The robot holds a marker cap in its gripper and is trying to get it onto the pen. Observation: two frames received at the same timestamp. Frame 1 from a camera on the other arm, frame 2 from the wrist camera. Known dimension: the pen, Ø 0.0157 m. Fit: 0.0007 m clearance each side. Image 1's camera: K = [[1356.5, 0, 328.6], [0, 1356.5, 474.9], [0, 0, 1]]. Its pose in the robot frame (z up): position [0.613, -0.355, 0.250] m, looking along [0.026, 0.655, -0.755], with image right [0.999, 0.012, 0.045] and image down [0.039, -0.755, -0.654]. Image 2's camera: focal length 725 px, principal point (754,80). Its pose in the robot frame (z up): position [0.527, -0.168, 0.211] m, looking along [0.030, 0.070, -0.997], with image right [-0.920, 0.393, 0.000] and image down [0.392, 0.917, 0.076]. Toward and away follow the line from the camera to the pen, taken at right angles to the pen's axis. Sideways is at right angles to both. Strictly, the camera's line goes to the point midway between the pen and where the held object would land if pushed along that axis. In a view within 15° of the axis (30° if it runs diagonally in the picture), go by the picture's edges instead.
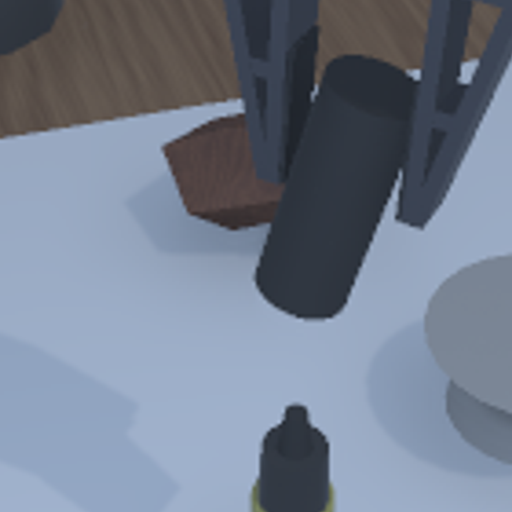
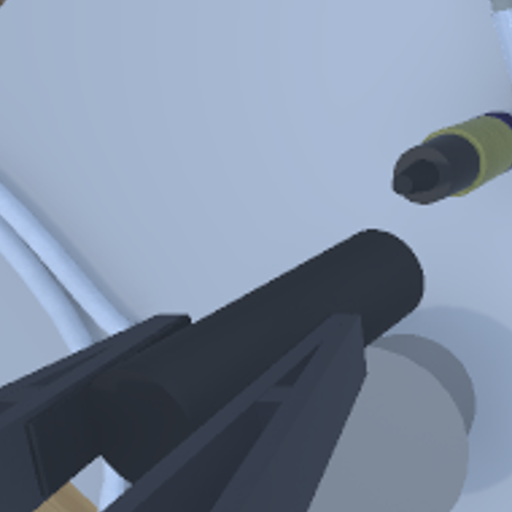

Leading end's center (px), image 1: (300,287)
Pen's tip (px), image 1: (296,412)
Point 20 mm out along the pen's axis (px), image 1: (299,340)
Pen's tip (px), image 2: (401,185)
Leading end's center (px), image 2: (383,273)
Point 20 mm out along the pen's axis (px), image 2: (352,207)
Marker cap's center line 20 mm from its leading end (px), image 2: (300,327)
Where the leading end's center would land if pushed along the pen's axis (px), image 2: (429,242)
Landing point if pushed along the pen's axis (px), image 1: (297,362)

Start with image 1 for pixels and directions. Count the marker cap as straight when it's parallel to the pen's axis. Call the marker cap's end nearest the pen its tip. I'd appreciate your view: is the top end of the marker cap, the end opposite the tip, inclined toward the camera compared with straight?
No

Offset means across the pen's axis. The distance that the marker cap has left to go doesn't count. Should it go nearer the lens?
Yes

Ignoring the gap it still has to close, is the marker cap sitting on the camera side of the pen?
No

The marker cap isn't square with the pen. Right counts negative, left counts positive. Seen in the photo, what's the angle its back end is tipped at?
-15°

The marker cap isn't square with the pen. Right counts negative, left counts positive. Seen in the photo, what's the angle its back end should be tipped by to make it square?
15°

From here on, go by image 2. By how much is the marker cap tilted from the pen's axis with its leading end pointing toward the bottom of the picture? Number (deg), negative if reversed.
-1

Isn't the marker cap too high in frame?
No

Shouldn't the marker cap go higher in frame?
Yes
